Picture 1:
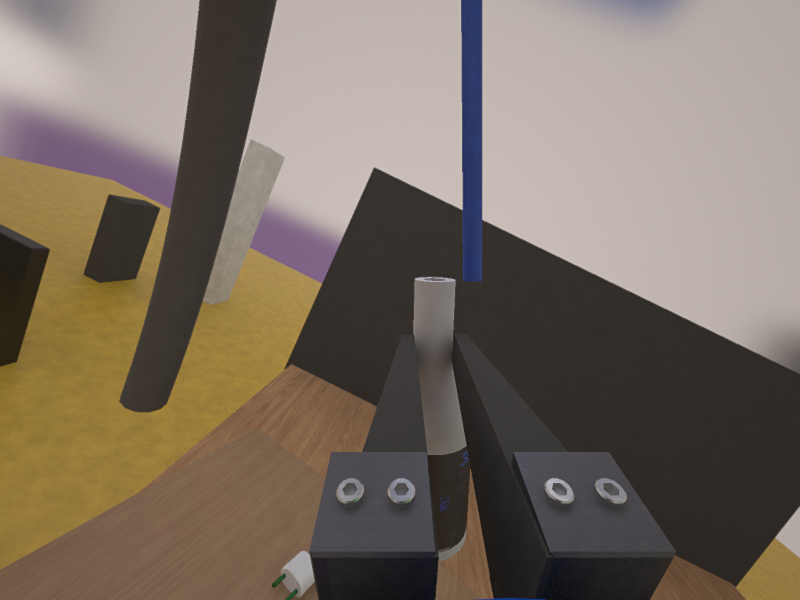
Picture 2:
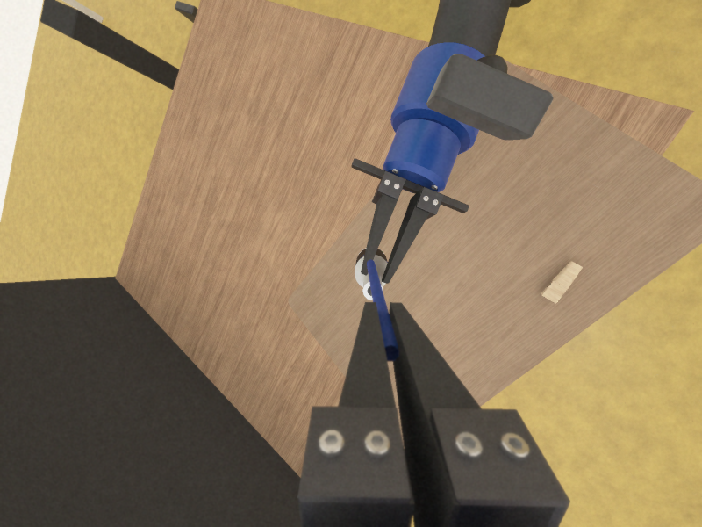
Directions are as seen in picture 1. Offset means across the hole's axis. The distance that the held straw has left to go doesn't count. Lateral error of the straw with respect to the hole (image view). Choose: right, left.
Right
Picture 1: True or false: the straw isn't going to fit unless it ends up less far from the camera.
False
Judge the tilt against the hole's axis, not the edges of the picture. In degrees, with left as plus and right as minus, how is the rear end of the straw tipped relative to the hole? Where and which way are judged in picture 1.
+3°
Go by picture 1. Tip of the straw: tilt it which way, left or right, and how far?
3° to the left
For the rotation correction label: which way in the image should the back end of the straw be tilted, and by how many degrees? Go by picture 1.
Right, 3°
